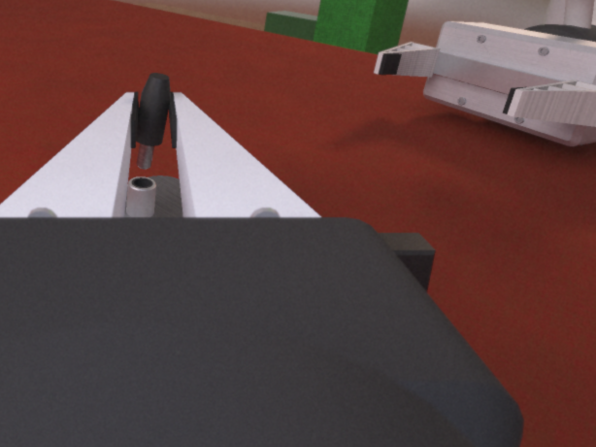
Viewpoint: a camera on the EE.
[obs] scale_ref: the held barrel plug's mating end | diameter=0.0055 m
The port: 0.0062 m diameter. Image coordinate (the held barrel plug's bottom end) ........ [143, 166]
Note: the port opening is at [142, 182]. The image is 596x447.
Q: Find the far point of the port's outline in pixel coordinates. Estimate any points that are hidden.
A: [142, 178]
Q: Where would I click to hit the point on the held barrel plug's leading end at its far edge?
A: [143, 164]
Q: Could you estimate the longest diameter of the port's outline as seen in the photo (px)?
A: 17 px
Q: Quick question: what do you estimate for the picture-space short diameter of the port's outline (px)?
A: 8 px
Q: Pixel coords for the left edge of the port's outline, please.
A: [133, 182]
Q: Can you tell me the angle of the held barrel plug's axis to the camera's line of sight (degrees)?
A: 62 degrees
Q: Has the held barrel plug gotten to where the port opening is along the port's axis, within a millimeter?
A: no
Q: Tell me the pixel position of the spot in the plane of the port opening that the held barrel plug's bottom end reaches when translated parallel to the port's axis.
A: [142, 181]
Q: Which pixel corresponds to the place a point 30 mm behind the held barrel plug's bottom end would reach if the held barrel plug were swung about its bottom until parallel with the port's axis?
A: [149, 88]
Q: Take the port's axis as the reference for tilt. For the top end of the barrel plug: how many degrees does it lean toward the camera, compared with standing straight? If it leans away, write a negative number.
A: +2°
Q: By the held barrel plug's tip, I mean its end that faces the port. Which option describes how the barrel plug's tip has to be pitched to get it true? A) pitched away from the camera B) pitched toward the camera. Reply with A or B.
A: B
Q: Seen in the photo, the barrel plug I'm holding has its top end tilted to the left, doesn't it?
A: No
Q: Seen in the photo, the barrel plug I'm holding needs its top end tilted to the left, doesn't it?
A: Yes
